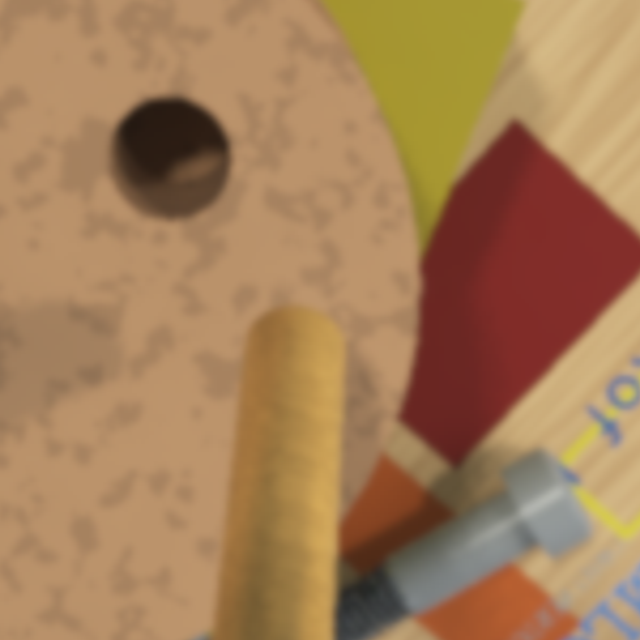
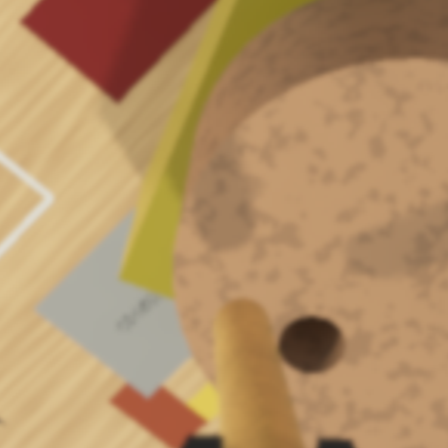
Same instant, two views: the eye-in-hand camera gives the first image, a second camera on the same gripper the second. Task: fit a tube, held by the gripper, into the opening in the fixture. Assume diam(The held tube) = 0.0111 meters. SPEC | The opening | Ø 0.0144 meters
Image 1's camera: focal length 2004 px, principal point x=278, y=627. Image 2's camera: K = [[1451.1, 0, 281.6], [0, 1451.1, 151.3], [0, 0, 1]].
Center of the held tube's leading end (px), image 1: x=294, y=348
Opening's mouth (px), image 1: x=170, y=158
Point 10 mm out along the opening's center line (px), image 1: x=167, y=173
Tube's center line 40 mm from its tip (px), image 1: x=275, y=590
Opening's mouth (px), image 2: x=311, y=345
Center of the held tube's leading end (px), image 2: x=242, y=326
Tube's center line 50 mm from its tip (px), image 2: x=251, y=384
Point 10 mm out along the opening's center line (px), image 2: x=311, y=370
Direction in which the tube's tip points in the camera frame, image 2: [-0.06, -0.06, 1.00]
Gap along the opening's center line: 22 mm
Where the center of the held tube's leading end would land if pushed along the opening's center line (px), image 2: x=246, y=272
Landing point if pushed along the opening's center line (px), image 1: x=290, y=302
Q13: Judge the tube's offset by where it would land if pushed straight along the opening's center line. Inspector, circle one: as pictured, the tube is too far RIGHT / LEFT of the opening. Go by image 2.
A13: Left
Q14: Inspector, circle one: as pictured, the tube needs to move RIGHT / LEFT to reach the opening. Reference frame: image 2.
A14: Right
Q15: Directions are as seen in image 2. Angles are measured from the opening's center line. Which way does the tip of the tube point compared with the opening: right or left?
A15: Left
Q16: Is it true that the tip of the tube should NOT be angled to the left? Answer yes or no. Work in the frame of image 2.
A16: yes
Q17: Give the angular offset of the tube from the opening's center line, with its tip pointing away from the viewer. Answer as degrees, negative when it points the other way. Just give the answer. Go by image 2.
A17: 20
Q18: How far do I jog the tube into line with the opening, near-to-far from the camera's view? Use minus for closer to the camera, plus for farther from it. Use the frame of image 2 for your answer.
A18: +17 mm
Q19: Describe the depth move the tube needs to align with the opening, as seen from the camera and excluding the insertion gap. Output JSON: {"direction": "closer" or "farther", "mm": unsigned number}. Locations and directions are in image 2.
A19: {"direction": "farther", "mm": 17}
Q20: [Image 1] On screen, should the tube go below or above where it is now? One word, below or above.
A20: above
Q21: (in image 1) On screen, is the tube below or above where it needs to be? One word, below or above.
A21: below
